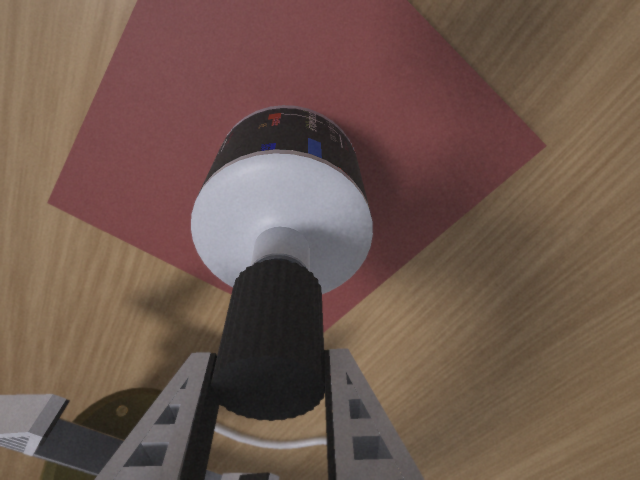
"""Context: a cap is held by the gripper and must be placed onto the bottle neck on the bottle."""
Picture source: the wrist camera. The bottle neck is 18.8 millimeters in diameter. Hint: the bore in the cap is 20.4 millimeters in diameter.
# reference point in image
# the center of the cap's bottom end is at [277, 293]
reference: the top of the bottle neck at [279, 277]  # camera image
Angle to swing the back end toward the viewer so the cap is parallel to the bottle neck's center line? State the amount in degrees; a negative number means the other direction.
0

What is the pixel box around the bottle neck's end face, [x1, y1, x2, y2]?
[248, 254, 309, 298]

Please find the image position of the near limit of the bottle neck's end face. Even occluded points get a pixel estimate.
[281, 254]

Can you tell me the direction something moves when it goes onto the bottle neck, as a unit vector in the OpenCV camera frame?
[-0.02, -0.58, 0.81]

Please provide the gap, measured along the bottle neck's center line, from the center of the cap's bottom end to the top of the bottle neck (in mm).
7 mm

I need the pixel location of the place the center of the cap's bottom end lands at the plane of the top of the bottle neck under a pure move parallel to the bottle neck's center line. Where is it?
[279, 277]
